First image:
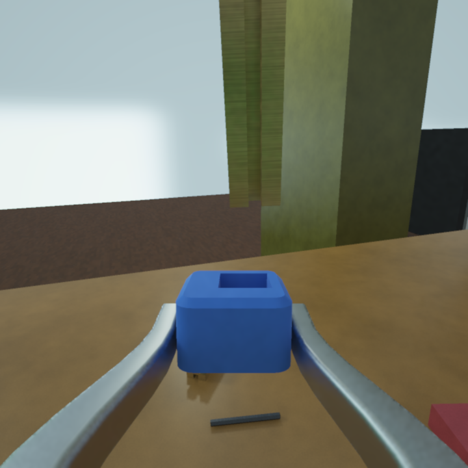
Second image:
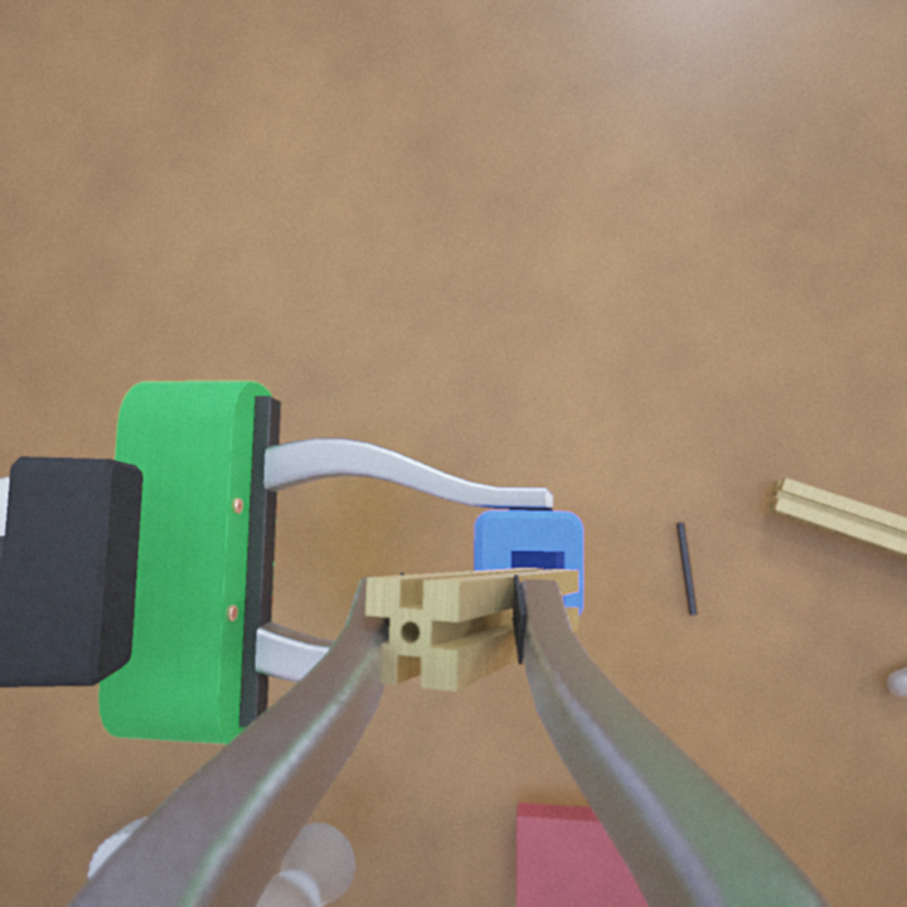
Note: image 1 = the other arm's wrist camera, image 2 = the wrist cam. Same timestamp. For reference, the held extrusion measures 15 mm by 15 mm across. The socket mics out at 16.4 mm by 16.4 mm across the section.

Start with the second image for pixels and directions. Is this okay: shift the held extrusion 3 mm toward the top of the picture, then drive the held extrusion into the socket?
No. Swing the held extrusion's back end 21° to the right and 3° toward the bottom of the picture, pivoting on its tip. Then make that move, and slide it straight in.
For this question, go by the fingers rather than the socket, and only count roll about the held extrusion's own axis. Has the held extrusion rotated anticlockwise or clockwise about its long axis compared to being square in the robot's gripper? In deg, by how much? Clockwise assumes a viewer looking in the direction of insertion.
0°
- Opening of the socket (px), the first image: [244, 280]
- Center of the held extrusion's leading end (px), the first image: [253, 196]
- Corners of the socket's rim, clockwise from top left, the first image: [220, 273], [267, 273], [272, 287], [218, 287]
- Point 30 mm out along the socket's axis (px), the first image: [244, 187]
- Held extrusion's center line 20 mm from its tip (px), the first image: [252, 132]
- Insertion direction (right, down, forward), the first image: [0.00, 0.99, 0.15]
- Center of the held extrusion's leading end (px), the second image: [550, 597]
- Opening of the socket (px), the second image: [537, 577]
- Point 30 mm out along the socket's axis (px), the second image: [551, 588]
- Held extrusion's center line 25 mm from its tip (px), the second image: [524, 604]
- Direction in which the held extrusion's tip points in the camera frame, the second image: [0.37, 0.14, 0.92]
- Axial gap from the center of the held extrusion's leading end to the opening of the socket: 27 mm
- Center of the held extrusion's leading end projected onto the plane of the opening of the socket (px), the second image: [538, 587]
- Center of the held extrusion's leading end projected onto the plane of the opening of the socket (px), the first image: [253, 280]
